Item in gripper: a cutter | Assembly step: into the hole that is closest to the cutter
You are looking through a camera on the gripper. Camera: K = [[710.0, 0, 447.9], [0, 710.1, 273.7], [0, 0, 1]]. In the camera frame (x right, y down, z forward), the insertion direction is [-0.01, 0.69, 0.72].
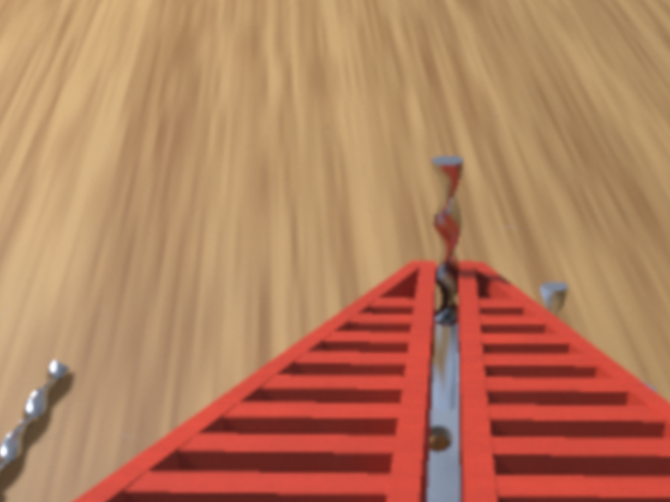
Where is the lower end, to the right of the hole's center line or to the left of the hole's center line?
Right
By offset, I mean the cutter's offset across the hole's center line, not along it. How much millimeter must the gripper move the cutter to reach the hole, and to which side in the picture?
1.7 mm to the left
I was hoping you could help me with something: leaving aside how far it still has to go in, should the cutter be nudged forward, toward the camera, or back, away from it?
forward
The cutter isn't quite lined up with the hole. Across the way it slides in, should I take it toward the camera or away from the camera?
toward
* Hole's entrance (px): (438, 438)
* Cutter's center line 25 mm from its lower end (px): (446, 325)
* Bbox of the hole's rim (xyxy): [423, 425, 452, 451]
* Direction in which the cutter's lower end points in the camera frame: [-0.01, 0.69, 0.72]
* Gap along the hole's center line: 12.2 mm
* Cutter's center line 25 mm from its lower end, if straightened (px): (446, 325)
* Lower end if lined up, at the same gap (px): (438, 407)
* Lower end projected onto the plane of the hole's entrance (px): (445, 433)
